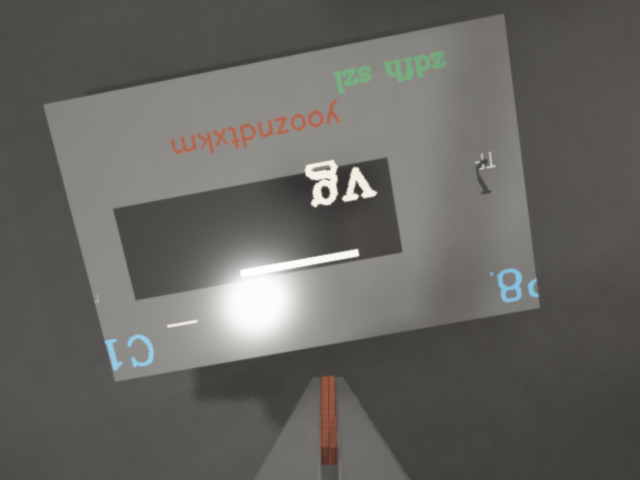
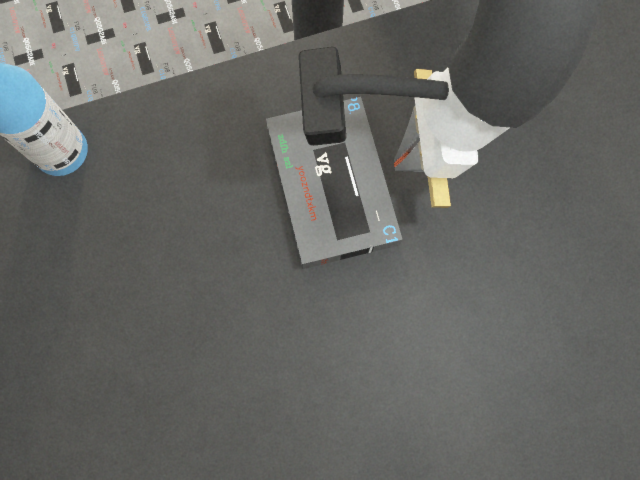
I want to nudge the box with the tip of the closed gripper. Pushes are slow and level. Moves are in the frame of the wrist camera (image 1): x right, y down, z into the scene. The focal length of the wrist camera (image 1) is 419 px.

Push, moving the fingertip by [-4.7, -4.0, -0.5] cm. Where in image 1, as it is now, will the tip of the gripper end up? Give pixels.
[197, 277]

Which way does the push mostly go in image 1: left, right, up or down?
left

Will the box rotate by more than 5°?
Yes.

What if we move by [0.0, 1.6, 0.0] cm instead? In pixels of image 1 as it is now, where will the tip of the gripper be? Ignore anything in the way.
[327, 427]

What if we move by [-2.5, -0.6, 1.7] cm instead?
[267, 354]

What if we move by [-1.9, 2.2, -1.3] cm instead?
[271, 464]

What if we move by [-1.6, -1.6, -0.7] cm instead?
[281, 346]

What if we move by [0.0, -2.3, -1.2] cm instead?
[328, 327]
